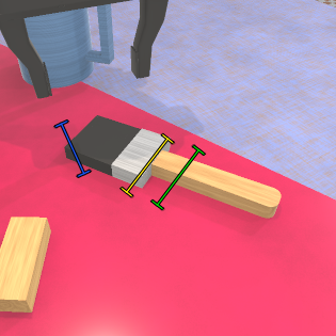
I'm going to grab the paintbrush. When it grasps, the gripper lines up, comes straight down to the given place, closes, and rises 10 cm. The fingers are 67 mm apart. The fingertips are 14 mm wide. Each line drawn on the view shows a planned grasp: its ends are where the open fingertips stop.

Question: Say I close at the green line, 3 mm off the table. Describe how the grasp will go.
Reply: It's held firmly, and lifts cleanly.
